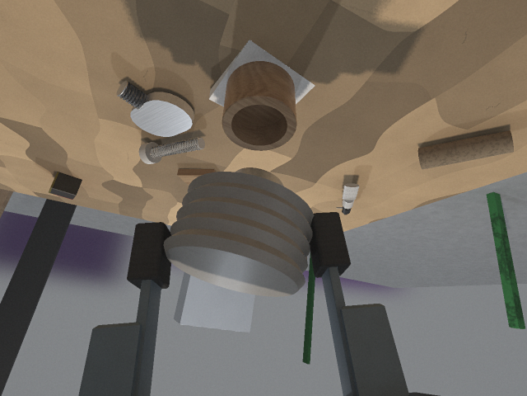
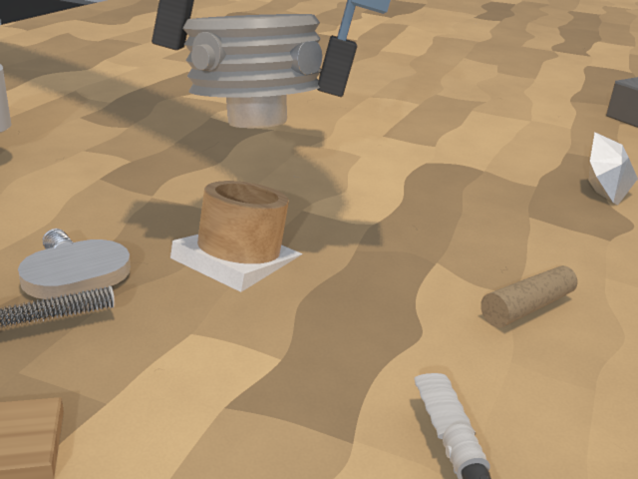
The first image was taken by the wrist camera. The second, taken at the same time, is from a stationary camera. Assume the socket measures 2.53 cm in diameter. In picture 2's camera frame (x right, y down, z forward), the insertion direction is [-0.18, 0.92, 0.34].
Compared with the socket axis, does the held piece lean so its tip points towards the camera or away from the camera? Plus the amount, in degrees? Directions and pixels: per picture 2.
1° towards
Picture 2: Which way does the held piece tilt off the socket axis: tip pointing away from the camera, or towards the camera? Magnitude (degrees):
1° towards
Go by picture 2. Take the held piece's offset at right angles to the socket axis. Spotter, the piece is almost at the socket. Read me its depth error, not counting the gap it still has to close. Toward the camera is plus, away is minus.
+2.8 mm
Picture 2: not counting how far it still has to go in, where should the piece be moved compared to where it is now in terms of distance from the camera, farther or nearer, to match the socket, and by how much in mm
farther, 2.8 mm
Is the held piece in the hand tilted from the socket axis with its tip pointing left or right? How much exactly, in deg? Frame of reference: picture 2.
12° right
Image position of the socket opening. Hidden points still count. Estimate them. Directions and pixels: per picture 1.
x=259, y=126
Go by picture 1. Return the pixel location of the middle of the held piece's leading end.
x=257, y=184
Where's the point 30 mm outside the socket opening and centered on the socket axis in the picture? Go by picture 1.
x=257, y=182
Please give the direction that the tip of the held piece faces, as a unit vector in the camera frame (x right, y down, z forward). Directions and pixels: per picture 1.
[0.23, -0.83, 0.51]
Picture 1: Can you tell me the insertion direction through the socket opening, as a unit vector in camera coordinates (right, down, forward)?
[0.02, -0.86, 0.51]
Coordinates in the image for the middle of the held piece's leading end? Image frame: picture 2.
x=257, y=122
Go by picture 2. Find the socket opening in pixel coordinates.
x=247, y=193
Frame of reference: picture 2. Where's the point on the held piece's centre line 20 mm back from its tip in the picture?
x=254, y=68
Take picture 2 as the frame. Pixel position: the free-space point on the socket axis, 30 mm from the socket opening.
x=258, y=119
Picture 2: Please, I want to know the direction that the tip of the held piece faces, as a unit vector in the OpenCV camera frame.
[0.03, 0.94, 0.34]
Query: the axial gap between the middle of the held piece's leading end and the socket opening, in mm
29.1
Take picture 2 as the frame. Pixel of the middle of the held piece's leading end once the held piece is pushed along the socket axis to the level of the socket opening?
x=246, y=195
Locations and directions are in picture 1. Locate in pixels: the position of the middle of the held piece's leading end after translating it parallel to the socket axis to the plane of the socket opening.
x=259, y=131
